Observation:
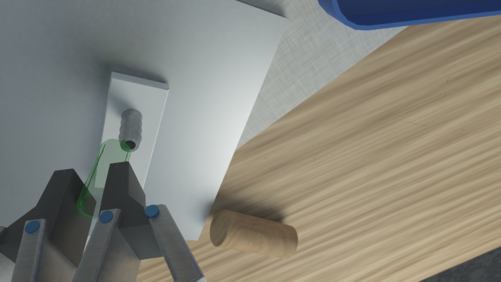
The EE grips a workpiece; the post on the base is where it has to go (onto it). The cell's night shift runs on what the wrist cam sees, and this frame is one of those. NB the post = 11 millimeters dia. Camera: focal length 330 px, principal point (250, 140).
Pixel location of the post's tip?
(129, 145)
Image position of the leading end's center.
(115, 150)
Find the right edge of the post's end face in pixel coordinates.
(138, 145)
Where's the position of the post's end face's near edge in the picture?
(130, 137)
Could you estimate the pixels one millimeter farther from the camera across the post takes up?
1.7
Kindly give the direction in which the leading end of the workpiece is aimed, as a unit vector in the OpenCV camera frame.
[-0.11, -0.59, 0.80]
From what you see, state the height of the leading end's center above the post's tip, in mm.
1.0 mm
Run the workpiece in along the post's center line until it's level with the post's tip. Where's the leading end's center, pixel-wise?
(116, 149)
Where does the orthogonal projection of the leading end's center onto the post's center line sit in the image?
(129, 146)
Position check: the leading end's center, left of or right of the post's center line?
Left
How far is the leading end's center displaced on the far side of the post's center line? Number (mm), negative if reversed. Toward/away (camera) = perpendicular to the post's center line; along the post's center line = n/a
3.2
